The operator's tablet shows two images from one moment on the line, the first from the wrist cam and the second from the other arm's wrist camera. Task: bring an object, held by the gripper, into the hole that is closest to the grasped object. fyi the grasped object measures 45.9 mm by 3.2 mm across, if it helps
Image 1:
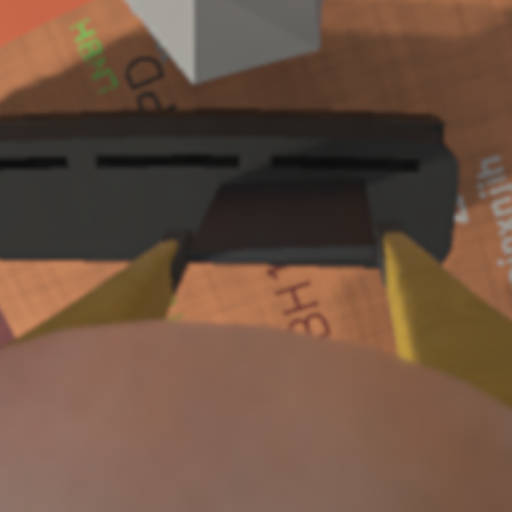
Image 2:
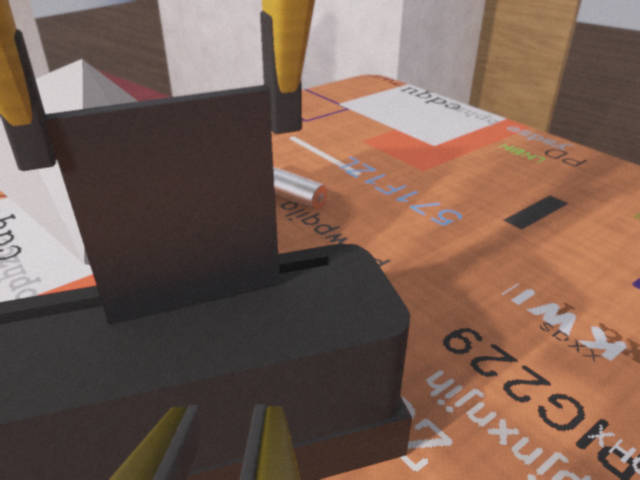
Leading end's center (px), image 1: (292, 185)
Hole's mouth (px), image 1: (345, 163)
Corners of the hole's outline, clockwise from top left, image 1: (270, 154), (420, 159), (419, 173), (270, 168)
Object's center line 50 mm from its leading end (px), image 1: (282, 246)
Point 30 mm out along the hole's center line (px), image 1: (349, 190)
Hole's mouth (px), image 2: (252, 274)
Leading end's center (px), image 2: (197, 299)
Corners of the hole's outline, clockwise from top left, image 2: (168, 284), (327, 255), (332, 264), (169, 293)
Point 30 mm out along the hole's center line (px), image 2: (244, 181)
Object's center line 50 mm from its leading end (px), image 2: (166, 126)
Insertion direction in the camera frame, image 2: [0.00, 0.83, 0.56]
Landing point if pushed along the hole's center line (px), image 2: (197, 301)
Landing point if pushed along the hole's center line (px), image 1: (292, 185)
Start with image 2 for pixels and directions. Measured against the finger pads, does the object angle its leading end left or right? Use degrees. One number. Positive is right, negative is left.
1
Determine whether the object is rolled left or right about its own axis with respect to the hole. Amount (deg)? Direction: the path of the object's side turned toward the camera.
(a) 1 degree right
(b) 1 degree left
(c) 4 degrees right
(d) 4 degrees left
c
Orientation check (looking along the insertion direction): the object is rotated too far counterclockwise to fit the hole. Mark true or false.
True
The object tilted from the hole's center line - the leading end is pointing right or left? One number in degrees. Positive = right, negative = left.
1
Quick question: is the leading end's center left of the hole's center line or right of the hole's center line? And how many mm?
Left, 15.9 mm
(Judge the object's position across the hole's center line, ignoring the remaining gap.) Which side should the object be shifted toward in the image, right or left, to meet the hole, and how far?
Right, 15.9 mm
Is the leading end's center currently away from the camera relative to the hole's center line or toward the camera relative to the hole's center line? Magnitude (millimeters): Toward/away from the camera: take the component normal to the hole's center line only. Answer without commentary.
Toward, 8.9 mm
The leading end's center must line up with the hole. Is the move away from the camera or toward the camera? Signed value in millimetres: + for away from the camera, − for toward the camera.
8.9
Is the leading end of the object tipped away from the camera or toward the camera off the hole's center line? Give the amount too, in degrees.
Away, 1 degree
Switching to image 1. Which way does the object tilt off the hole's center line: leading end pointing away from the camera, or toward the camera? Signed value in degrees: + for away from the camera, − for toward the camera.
-1
